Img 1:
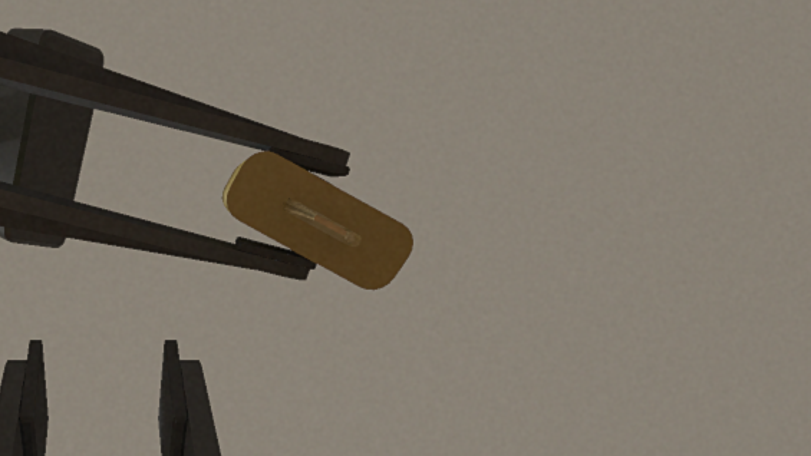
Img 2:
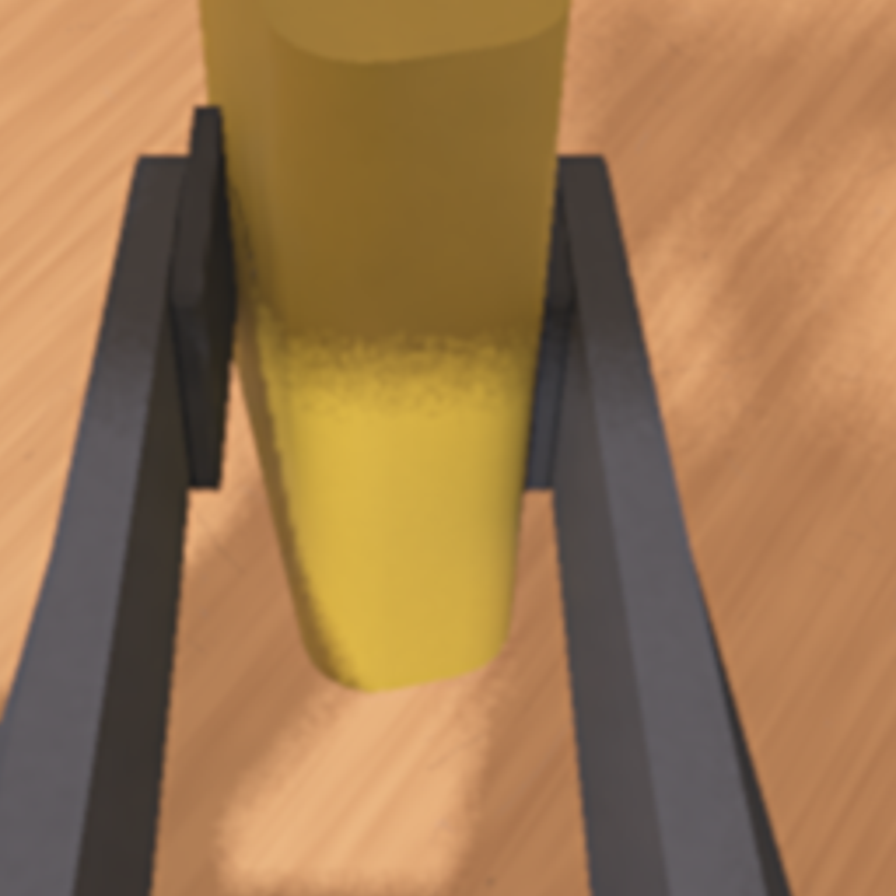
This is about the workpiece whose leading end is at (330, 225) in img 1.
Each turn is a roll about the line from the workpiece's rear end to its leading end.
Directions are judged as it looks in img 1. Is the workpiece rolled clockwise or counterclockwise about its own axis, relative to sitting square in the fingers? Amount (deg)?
clockwise, 14°
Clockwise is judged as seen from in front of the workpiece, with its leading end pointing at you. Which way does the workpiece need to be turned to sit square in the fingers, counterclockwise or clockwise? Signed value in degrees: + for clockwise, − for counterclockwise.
-14
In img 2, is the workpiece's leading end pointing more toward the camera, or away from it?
away
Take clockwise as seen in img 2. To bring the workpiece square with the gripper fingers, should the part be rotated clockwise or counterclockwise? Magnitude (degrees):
clockwise, 14°
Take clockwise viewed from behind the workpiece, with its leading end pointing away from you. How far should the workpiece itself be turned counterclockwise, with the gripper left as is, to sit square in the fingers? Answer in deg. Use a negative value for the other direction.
-14
